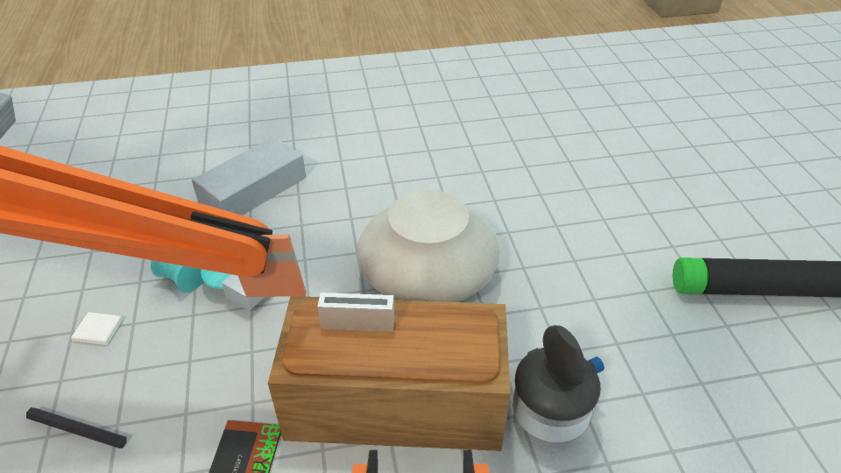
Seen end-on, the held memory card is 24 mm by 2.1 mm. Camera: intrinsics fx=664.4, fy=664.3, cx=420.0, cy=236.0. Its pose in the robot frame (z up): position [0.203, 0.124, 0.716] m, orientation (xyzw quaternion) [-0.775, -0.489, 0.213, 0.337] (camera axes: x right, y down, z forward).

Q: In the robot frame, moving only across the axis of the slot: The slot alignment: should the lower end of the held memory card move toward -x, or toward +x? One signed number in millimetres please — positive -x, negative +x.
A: -15.3

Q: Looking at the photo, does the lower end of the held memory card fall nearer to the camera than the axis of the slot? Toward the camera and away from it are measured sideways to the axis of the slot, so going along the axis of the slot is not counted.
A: No

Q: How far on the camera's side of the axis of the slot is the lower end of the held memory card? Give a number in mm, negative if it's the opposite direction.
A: -9.1

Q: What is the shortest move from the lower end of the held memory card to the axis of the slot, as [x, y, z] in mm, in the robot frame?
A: [15.3, 27.6, 0.0]

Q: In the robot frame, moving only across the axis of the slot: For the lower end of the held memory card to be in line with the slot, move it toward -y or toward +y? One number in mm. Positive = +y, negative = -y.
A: 27.6

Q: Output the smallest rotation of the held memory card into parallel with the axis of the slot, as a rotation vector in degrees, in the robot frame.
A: [-4, 1, 0]

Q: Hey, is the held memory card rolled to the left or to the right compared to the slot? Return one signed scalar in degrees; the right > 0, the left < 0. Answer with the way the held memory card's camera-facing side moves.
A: 0

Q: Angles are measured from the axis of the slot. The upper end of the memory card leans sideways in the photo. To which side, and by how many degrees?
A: Left, 5°
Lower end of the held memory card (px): (276, 295)
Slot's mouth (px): (355, 300)
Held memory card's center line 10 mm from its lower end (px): (270, 277)
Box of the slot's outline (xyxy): [323, 296, 387, 305]
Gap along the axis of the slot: 1.4 mm
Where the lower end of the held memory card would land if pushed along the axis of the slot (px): (276, 297)
